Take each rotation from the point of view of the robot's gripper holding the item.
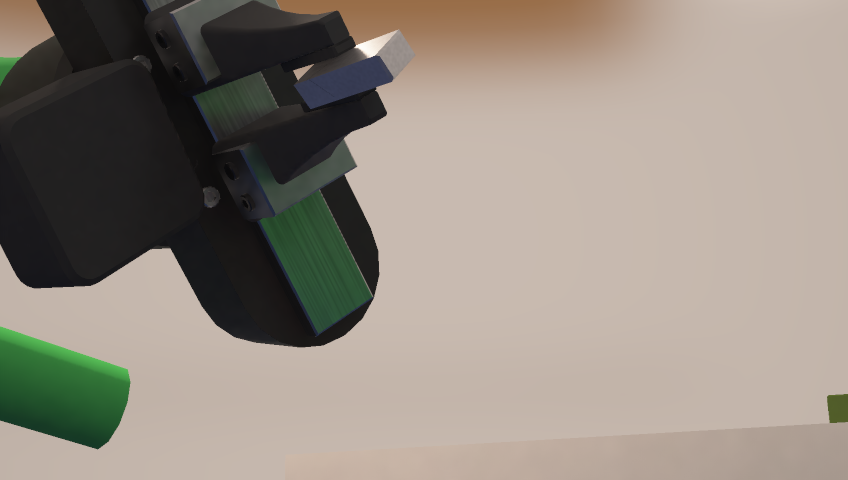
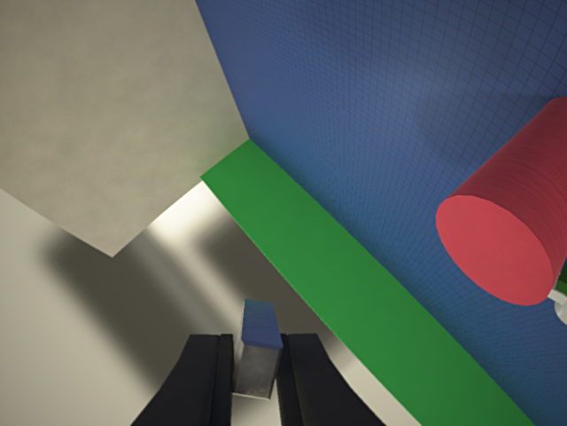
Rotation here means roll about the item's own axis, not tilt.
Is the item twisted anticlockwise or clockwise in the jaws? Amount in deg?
Clockwise, 11.8°
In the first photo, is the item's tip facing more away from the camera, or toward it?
Toward
